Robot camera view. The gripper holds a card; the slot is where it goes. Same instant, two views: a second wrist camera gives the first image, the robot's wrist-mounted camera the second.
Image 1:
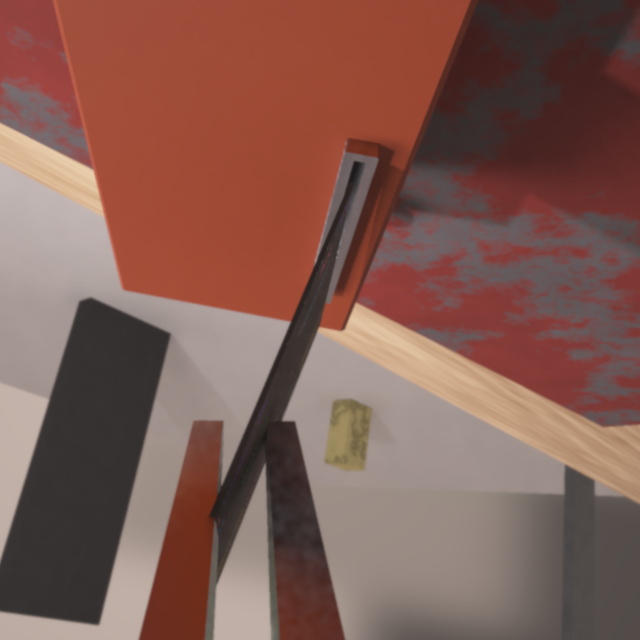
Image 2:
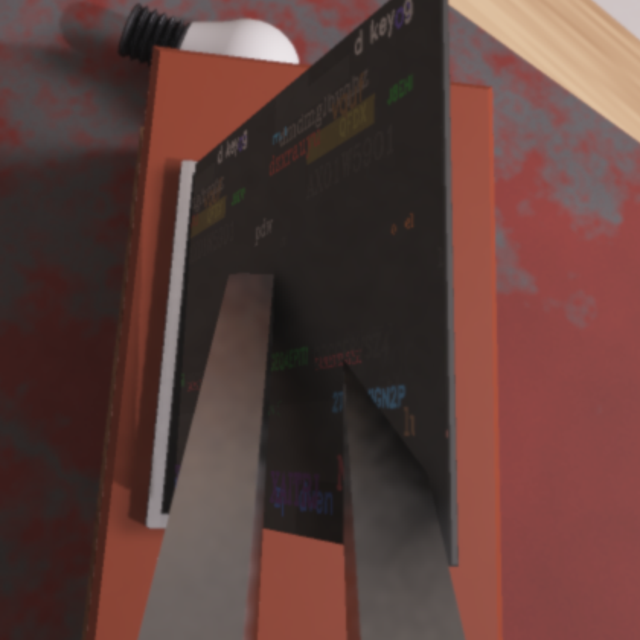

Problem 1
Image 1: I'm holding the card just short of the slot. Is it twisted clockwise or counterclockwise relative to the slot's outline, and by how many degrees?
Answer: Counterclockwise, 2 degrees.
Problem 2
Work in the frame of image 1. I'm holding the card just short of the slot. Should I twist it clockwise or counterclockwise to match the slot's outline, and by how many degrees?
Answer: Clockwise, 2 degrees.
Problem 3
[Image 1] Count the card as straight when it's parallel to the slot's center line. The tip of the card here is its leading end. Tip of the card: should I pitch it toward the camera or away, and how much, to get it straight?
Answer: Toward, 3°
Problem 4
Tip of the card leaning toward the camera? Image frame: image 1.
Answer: No
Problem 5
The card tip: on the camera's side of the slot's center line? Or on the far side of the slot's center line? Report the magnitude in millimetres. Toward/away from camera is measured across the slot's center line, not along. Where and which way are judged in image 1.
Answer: 0.0 mm
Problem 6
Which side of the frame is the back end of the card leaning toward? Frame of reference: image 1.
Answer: Left
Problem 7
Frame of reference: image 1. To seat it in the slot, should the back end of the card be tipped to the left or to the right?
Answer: right
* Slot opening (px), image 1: (336, 240)
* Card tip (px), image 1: (333, 263)
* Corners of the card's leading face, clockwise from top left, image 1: (348, 186), (353, 188), (321, 320), (317, 319)
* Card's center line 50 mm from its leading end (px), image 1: (246, 475)
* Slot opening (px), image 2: (184, 333)
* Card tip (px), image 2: (187, 328)
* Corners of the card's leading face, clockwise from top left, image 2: (194, 171), (199, 172), (179, 500), (173, 500)
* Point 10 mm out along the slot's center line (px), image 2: (189, 323)
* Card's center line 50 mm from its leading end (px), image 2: (301, 287)
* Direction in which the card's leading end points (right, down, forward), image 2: [-0.38, 0.29, 0.88]
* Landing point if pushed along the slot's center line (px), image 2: (184, 333)
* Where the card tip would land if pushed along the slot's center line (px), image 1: (336, 240)
